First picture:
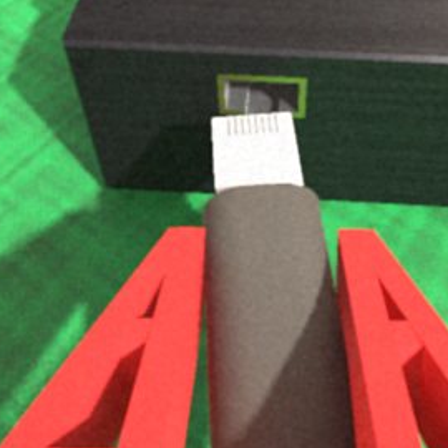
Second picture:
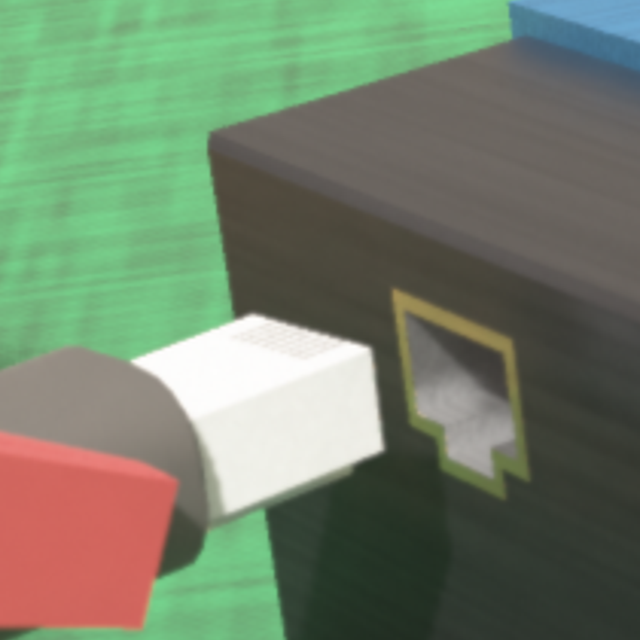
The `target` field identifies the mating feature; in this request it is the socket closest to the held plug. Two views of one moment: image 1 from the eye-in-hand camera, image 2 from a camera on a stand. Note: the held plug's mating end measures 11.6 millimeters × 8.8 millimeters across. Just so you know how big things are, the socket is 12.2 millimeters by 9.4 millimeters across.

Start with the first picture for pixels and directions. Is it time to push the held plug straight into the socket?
Not yet. Tilt the held plug's back end 9° left and 2° away from the camera, pivoting on its tip. Move the held plug 1.1 mm right and 2.8 mm away from the camera. Then slide it straight in.
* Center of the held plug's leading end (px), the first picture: (251, 129)
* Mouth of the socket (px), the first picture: (261, 96)
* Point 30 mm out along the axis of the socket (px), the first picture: (245, 261)
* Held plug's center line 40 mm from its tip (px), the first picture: (281, 405)
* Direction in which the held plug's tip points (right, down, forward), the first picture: [-0.10, -0.68, 0.73]
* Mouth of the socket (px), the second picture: (460, 383)
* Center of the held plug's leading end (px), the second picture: (319, 381)
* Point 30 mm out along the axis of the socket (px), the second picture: (47, 525)
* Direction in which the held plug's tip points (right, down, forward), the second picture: [0.75, -0.39, 0.53]
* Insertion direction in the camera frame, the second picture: [0.84, -0.36, 0.40]
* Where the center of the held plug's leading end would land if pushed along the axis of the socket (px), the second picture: (447, 337)
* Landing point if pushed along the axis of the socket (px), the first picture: (256, 84)

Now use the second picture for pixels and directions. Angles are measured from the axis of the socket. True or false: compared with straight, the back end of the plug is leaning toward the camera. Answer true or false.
true

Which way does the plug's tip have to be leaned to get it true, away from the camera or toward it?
Toward
